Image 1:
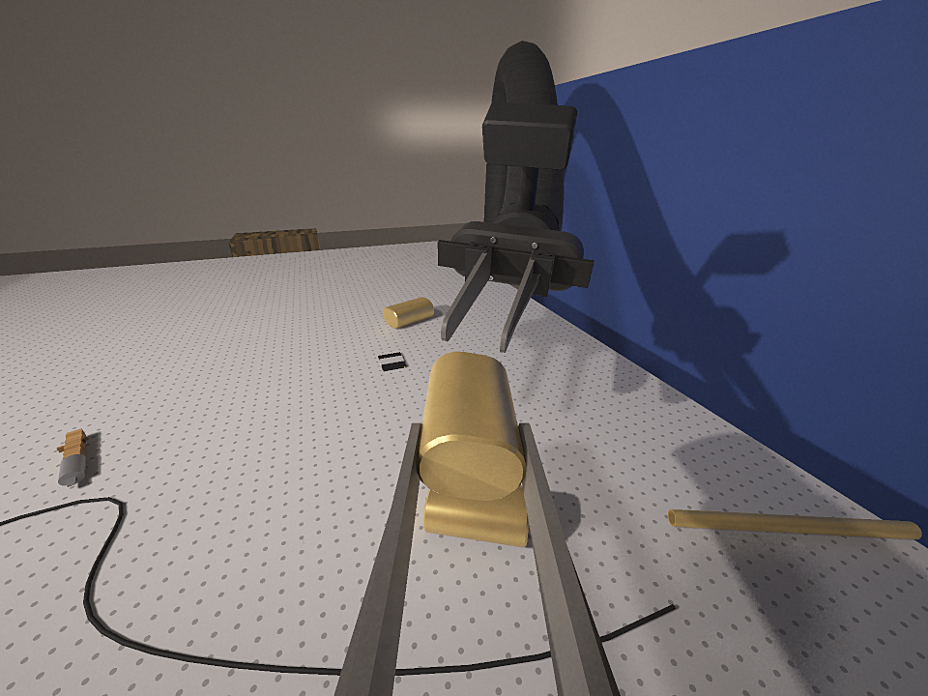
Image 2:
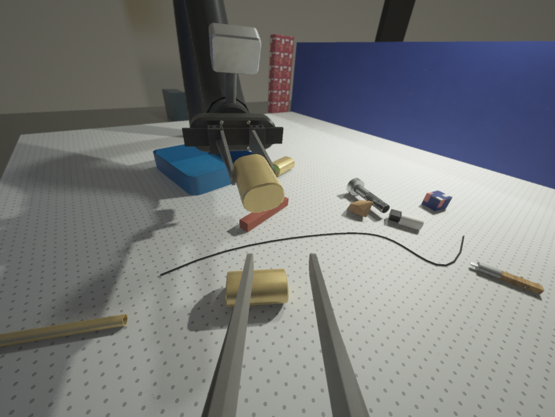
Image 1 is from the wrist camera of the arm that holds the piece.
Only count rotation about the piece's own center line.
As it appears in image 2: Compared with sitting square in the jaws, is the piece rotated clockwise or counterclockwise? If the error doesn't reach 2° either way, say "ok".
Counterclockwise

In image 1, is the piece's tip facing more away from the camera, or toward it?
Away

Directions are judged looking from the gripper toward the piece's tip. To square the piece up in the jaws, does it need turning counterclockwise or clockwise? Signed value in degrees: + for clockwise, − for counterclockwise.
-10
